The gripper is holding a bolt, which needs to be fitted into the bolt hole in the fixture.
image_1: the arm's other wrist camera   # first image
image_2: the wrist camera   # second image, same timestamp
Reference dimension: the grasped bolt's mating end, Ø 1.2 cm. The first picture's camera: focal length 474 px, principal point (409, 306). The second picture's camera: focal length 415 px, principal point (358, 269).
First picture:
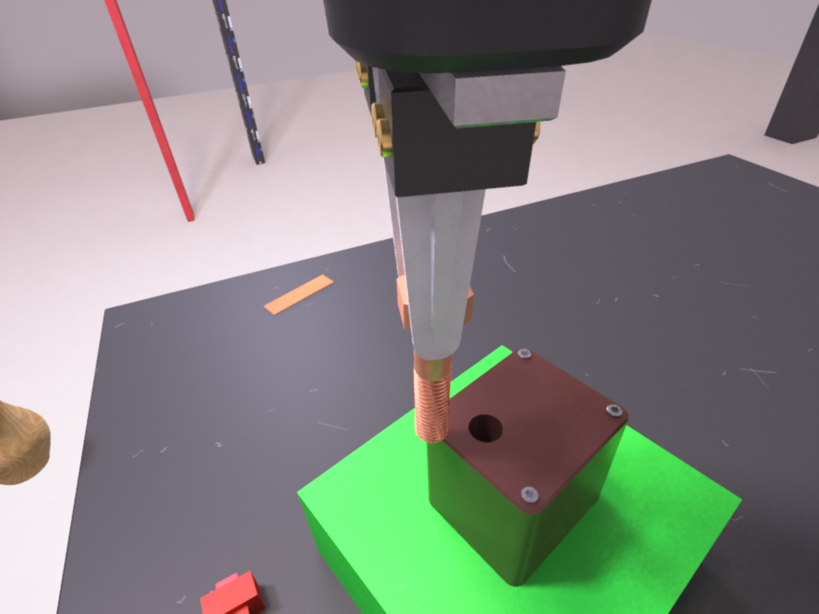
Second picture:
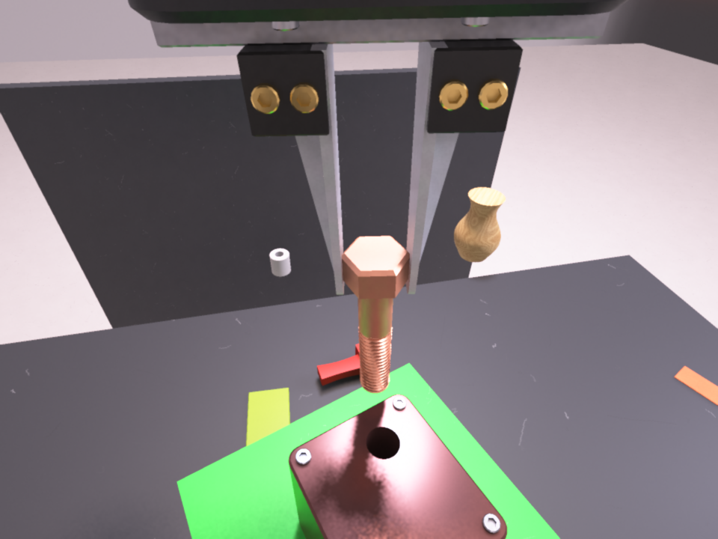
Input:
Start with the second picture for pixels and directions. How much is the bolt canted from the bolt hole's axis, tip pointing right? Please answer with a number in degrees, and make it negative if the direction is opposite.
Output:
+2.2
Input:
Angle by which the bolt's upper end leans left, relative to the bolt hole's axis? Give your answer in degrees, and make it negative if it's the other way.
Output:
+2.2
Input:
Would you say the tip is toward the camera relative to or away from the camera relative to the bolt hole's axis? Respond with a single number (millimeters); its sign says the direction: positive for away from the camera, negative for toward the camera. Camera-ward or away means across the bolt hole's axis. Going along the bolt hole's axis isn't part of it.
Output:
+20.7
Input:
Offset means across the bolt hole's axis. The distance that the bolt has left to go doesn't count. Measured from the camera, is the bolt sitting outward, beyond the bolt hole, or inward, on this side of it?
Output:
Outward
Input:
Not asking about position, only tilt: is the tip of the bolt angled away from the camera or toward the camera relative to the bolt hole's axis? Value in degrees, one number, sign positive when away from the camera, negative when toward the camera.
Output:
+1.4
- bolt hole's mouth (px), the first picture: (485, 427)
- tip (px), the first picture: (431, 429)
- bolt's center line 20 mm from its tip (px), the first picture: (432, 393)
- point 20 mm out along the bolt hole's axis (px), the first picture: (488, 392)
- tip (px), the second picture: (374, 381)
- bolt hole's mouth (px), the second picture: (383, 442)
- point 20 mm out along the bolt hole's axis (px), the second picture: (386, 413)
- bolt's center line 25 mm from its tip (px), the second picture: (375, 341)
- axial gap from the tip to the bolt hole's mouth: 8.5 mm
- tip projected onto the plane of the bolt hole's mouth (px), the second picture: (373, 393)
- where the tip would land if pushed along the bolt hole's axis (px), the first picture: (432, 443)
